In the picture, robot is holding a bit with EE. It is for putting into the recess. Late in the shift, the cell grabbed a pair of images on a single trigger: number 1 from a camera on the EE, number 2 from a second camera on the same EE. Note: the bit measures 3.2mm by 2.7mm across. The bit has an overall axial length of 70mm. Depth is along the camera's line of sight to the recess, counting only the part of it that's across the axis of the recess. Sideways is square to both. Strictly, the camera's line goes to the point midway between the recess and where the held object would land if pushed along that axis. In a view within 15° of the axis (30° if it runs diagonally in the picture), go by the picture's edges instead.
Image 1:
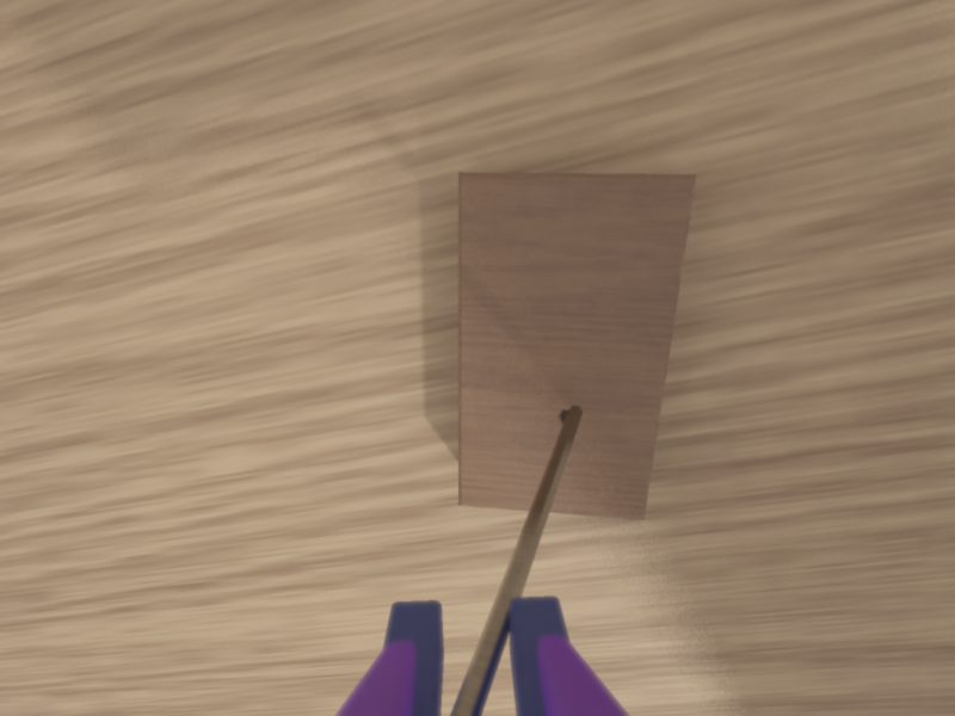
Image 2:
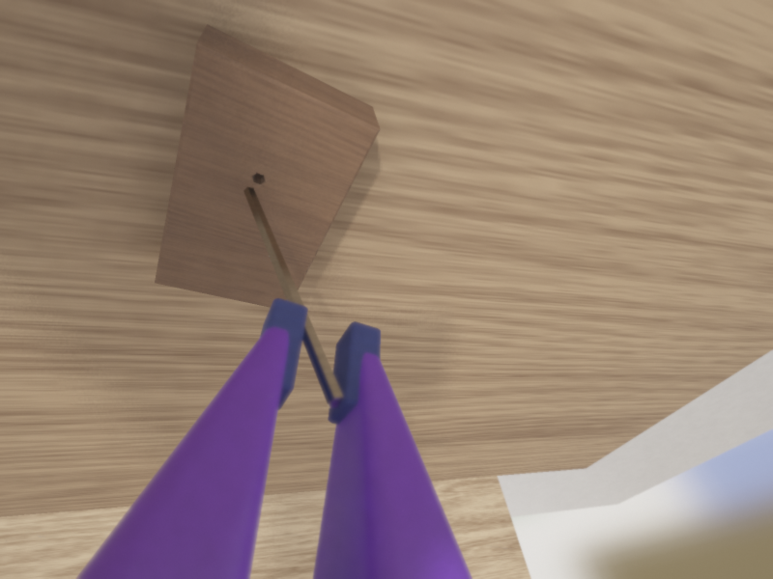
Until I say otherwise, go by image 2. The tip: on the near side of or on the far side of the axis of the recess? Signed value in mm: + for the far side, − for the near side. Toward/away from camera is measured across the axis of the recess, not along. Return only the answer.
2.7
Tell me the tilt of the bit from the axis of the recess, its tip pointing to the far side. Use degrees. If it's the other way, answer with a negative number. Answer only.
6
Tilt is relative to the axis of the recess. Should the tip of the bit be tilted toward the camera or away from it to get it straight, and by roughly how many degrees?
Toward the camera, 6°
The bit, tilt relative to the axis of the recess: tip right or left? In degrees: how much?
left, 15 deg
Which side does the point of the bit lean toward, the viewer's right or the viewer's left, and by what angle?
The viewer's left, 15°
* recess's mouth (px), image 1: x=566, y=417
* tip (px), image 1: x=575, y=410
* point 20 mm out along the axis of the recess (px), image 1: x=573, y=463
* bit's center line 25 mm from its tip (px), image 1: x=549, y=483
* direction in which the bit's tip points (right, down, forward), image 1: [0.35, -0.43, 0.83]
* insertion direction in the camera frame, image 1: [0.11, -0.33, 0.94]
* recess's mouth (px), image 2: x=258, y=179
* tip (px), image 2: x=249, y=191
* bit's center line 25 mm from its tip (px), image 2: x=271, y=244
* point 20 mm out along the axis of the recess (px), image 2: x=253, y=223
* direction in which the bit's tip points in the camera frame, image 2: [-0.42, -0.67, 0.61]
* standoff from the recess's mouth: 2.7 mm
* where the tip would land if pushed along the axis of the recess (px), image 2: x=250, y=186
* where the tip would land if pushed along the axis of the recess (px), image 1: x=575, y=405
